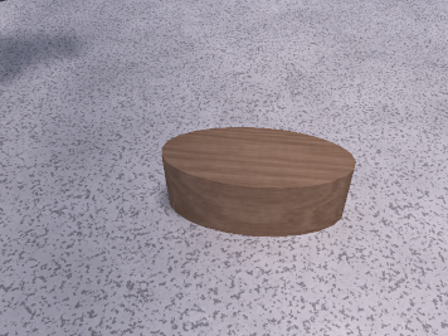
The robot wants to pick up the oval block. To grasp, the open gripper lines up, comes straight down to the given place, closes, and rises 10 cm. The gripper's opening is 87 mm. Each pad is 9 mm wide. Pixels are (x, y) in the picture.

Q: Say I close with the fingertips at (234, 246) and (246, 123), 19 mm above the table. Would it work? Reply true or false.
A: true
